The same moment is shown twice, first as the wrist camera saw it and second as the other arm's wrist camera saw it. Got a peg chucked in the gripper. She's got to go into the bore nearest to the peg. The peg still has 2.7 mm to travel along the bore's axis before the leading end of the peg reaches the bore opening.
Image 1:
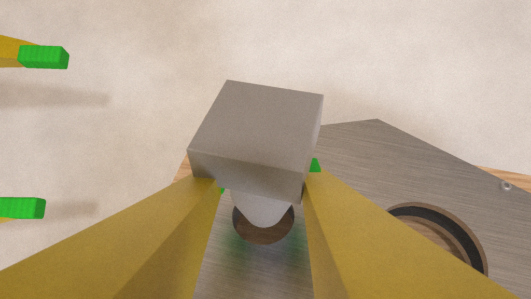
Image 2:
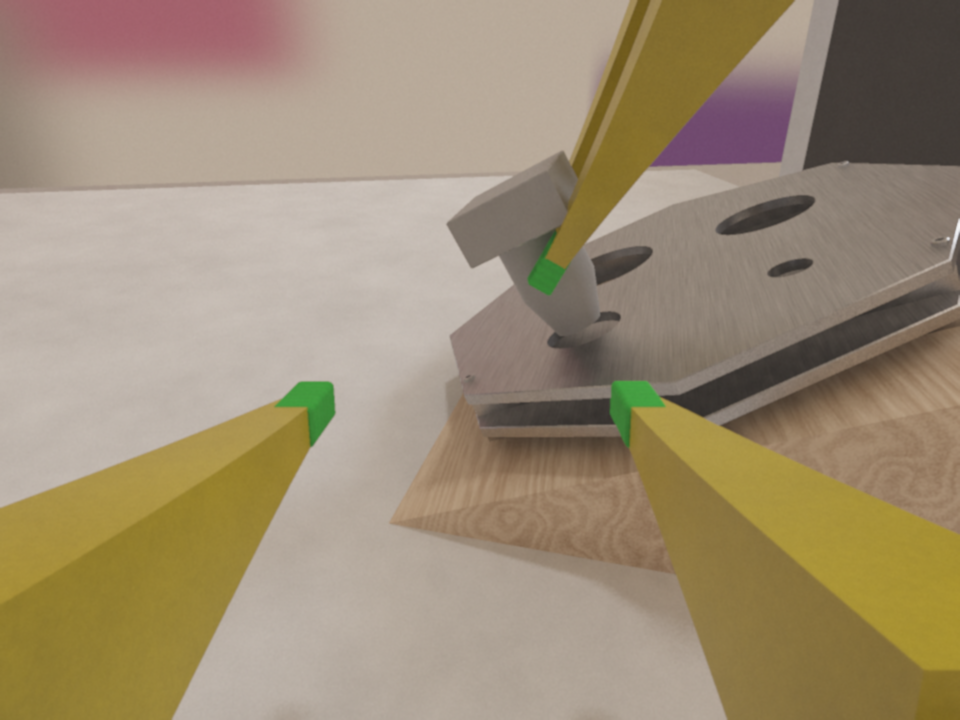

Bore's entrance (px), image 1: (263, 215)
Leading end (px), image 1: (264, 210)
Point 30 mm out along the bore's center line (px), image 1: (259, 181)
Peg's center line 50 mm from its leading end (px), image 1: (260, 135)
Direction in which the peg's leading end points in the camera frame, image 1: [0.02, 0.68, 0.73]
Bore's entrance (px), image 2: (583, 329)
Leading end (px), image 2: (578, 323)
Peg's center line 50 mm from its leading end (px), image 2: (517, 205)
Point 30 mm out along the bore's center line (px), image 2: (555, 257)
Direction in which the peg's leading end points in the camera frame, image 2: [0.48, 0.83, 0.29]
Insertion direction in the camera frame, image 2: [0.39, 0.86, 0.32]
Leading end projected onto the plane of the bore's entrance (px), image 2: (581, 329)
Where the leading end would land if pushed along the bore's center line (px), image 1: (264, 213)
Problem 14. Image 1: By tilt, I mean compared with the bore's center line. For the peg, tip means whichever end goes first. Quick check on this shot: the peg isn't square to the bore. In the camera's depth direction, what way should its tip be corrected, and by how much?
Away from the camera, 6°
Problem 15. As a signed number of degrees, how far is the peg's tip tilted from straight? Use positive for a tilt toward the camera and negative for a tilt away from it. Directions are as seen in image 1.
+6°
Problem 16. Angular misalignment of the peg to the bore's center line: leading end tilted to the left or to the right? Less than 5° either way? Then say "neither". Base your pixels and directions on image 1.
neither
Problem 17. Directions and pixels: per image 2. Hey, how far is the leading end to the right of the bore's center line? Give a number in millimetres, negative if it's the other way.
-1
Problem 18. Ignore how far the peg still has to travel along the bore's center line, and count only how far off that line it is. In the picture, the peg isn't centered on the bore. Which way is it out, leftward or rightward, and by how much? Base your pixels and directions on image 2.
Leftward, 1 mm
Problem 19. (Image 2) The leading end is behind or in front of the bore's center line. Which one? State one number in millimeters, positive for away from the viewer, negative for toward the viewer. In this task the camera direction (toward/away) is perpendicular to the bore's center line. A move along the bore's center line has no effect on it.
1
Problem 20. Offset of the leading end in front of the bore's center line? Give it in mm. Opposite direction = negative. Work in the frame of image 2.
-1
